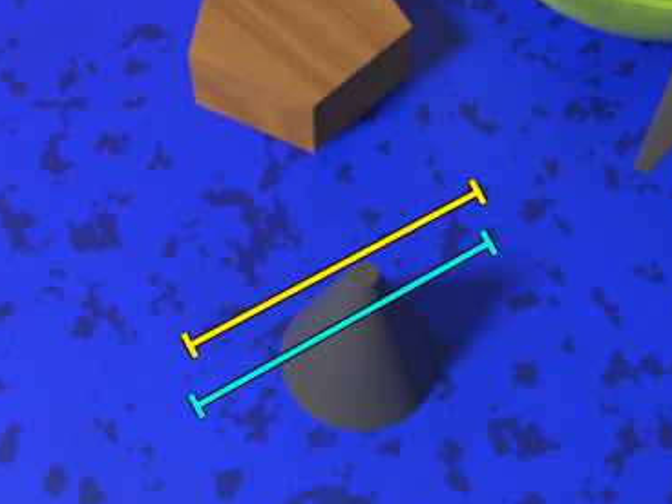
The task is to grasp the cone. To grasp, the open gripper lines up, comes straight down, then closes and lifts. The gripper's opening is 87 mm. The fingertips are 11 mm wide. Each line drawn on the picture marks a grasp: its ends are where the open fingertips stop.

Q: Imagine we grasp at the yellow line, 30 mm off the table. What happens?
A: It slips out as the fingers close.
